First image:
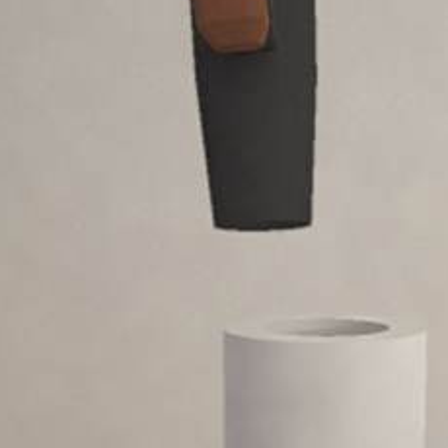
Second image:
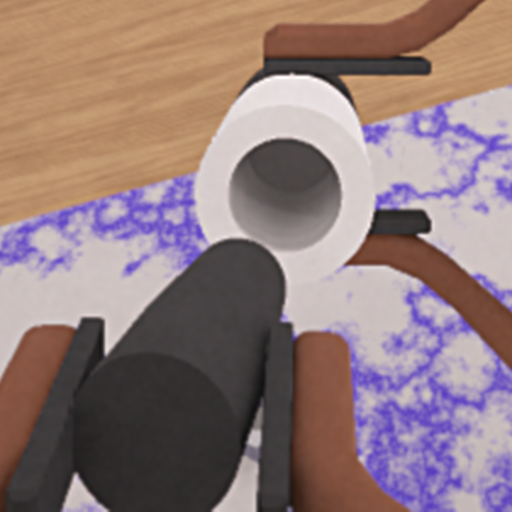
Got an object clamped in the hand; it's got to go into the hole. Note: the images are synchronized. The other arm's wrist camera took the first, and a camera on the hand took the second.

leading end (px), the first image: [263, 226]
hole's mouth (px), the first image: [326, 327]
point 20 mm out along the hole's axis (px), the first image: [327, 132]
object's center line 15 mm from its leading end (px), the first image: [257, 88]
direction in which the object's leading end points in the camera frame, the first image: [0.05, 1.00, -0.01]
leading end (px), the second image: [238, 286]
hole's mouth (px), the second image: [285, 195]
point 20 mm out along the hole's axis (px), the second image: [278, 240]
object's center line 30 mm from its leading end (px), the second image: [160, 426]
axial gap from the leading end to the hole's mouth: 10.2 mm
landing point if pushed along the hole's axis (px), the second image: [245, 258]
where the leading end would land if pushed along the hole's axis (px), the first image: [263, 319]
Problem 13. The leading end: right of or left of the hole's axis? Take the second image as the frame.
left
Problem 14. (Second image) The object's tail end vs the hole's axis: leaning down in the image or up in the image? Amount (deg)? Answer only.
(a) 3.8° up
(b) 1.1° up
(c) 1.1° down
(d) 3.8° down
d
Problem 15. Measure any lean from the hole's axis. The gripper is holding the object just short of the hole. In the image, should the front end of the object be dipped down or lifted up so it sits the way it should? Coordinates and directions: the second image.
down
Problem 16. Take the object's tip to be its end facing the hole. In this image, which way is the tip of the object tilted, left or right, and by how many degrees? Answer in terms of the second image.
Right, 7.6 degrees
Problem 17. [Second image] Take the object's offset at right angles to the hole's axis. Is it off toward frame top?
No
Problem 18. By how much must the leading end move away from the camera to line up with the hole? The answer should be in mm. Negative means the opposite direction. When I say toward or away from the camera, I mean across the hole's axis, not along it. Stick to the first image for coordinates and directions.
-5.7
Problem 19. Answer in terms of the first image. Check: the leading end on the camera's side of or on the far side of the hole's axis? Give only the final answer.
far side
